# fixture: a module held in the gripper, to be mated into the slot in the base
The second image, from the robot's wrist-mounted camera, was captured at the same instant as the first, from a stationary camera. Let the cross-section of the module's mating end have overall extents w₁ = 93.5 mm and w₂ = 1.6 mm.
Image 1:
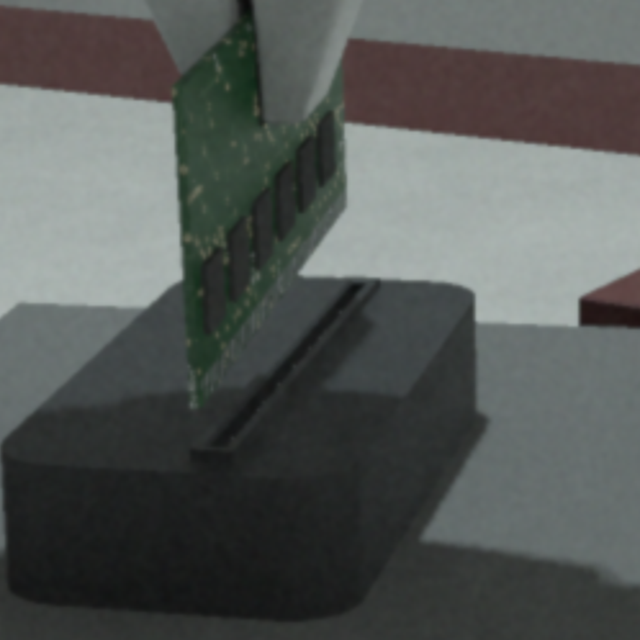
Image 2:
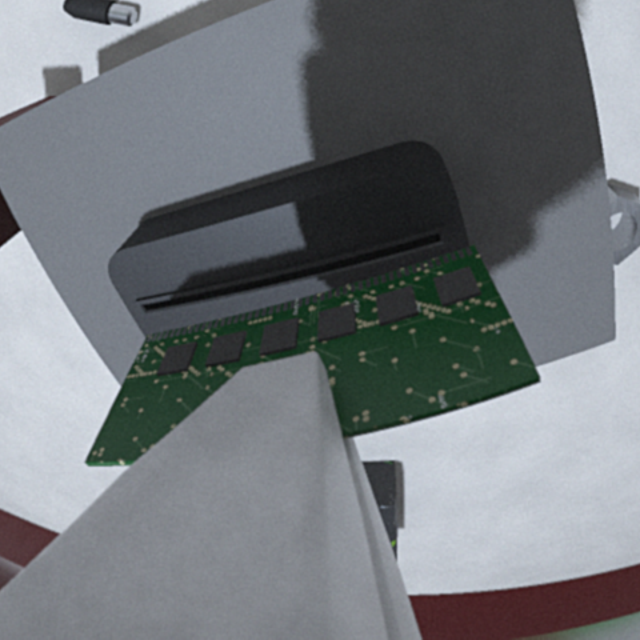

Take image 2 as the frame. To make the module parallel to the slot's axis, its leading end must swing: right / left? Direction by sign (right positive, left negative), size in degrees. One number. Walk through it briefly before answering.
Leading end at (299, 300)
20 mm back along its center line: (293, 350)
If it were straight, that would be at (287, 352)
The difference has a component of 5.5 px right
At about 4.45 px/mm, that's 5.5 / 4.45 = 1.2 mm
Its rear end leans asin(1.2 / 20) = 3° that way, so its leading end points left
=> 3

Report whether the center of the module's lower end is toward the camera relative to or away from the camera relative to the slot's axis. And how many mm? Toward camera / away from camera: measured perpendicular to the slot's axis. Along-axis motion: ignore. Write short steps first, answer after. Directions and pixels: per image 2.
Image 2: leading end at (299, 300), slot at (276, 281)
Image 1: leading end at (275, 299), slot at (293, 355)
Let g be the gap along the axis, d the offset away from image 2's camera, and s the offset to the right in image 2
s ≈ 7.3 mm
In image 2 it looks 3.1 mm out along the axis: 0.59 g + 0.81 d - 0.04 s = 3.1
In image 1 it looks 8.9 mm out along the axis: 0.96 g + 0.21 d - 0.19 s = 8.9
Solving: g = 11.7 mm, d = -4.3 mm
=> 4.3 mm toward
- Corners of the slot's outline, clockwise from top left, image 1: (350, 281), (364, 282), (226, 443), (209, 442)
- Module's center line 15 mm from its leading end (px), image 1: (271, 208)
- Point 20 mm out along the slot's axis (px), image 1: (290, 234)
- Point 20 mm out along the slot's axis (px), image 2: (262, 325)
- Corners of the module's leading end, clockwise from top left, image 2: (154, 333), (465, 247), (466, 252), (156, 337)
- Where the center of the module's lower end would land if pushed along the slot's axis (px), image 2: (304, 276)
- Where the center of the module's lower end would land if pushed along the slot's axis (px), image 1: (277, 369)

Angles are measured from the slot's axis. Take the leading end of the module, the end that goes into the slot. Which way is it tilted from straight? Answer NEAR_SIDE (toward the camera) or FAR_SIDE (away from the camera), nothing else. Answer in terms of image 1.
FAR_SIDE

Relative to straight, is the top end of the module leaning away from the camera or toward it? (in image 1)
It leans 4 degrees toward the camera.

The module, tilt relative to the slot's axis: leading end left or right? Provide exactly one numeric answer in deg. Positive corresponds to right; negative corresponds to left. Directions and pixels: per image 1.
1
